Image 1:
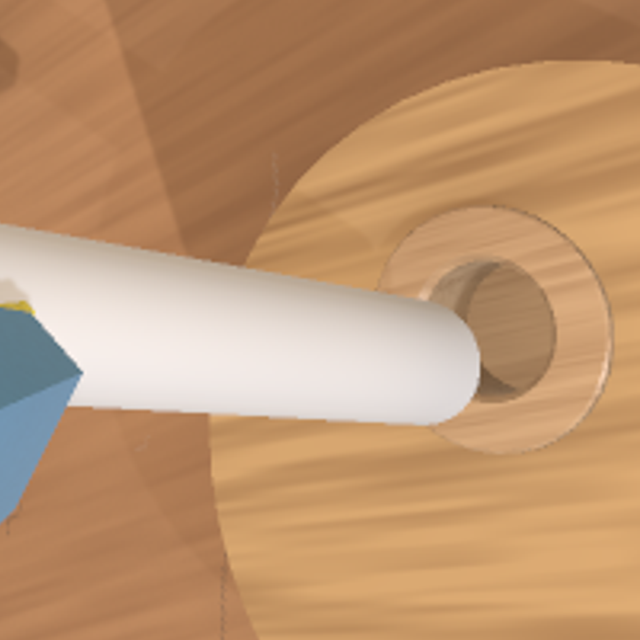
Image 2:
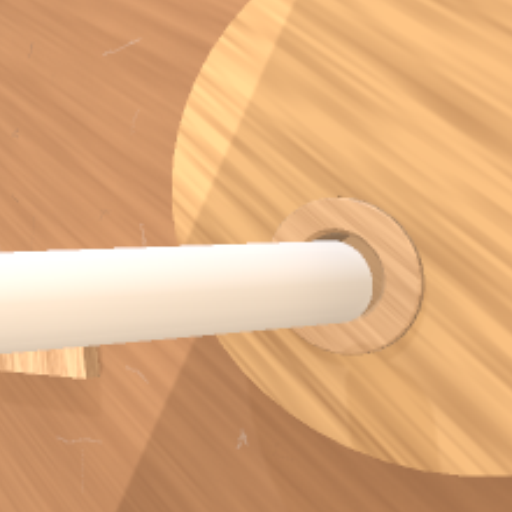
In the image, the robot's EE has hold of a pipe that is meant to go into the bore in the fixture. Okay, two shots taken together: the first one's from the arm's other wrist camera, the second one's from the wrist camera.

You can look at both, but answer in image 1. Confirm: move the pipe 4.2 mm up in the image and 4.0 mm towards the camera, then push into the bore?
No. Swing the pipe's tail end 5° down in the image and 5° away from the camera, pivoting on its tip. Then make that move, and guide it straight in.
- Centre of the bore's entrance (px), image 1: (482, 327)
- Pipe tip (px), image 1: (419, 362)
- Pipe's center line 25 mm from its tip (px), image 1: (324, 350)
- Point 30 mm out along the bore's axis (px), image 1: (360, 332)
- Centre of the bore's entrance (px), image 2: (336, 275)
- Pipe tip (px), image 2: (334, 281)
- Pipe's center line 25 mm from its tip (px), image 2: (242, 287)
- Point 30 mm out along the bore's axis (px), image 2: (247, 284)
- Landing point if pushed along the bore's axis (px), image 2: (363, 278)
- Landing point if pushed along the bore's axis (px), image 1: (458, 359)

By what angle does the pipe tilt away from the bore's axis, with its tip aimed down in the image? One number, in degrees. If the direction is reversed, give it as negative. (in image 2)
1
